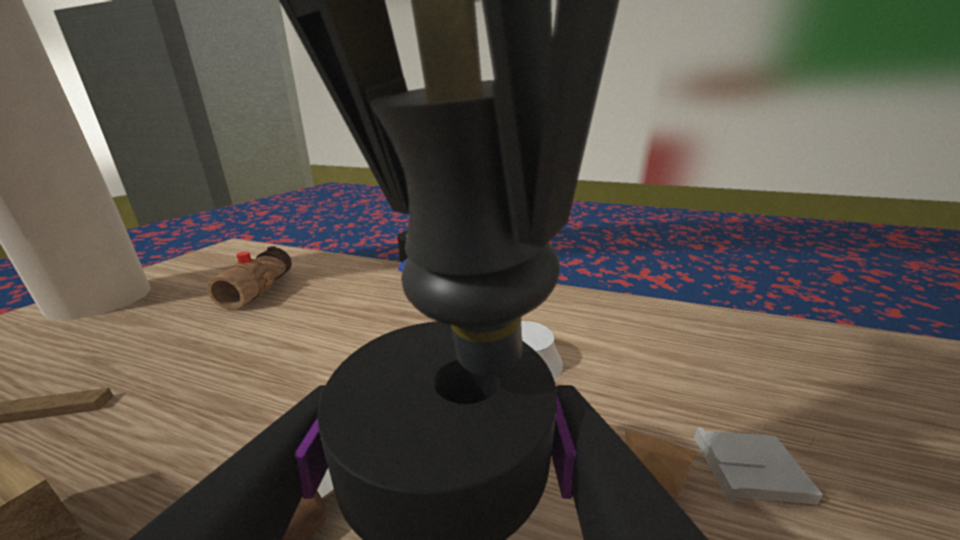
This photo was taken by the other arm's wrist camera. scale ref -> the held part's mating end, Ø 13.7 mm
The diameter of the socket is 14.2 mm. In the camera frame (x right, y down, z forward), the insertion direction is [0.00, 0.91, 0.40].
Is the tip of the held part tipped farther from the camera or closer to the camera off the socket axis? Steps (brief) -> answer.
If it were straight, the held part would be seen about 53° from end-on
It's seen about 45° from end-on
Its back end leans 53 - 45 = 8° closer to the camera, so its tip points farther from the camera
Answer: farther
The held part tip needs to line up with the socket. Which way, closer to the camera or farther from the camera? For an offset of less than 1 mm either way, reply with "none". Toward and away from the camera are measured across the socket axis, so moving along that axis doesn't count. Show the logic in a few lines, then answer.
Tip at (489, 351), socket at (466, 379)
Gap along the axis ≈ 7.3 mm
Pushed straight in, it lands at (489, 379)
Its miss has a component of 0.3 px farther from the camera
Scale that way ≈ 3.18 px/mm
Offset = 0.3 / 3.18 = 0.1 mm
Answer: none
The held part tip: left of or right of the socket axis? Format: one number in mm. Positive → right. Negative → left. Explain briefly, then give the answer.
Tip at (489, 351), socket at (466, 379)
Gap along the axis ≈ 7.3 mm
Pushed straight in, it lands at (489, 379)
Its miss has a component of 22.8 px right
Scale that way ≈ 4.64 px/mm
Offset = 22.8 / 4.64 = 4.9 mm
Answer: 4.9
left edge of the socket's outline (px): (433, 379)
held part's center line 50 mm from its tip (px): (457, 80)
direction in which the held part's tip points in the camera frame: [0.10, 0.84, 0.53]
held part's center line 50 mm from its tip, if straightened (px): (493, 78)
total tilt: 10°
